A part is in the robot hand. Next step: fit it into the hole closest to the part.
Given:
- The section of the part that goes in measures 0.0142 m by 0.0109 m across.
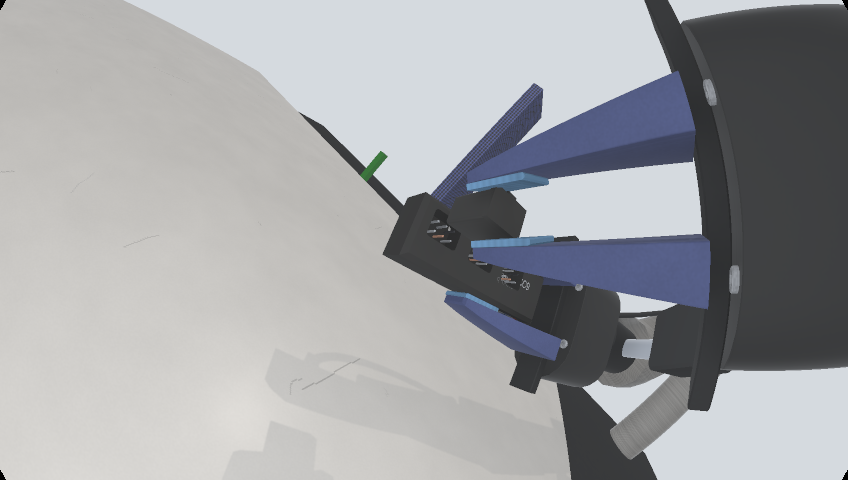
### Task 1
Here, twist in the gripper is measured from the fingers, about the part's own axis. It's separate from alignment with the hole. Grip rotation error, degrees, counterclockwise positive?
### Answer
-32°

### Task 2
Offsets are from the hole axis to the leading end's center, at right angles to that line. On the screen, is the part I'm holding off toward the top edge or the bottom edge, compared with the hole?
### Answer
top

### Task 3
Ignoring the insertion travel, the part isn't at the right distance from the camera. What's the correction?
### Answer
Bring it closer to the camera.

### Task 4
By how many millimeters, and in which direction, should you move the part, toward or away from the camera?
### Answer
0.8 mm toward the camera
